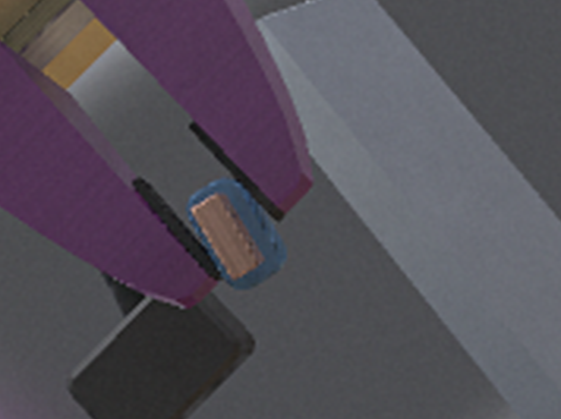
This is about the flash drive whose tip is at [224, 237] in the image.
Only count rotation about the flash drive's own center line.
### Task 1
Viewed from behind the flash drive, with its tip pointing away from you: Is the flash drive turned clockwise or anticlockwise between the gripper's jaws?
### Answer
anticlockwise
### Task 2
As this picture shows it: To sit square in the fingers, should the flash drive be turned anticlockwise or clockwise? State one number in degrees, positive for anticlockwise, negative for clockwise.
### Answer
13
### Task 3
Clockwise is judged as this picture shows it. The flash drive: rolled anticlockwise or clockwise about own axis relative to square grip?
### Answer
clockwise
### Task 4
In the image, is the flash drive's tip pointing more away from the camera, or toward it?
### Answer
toward
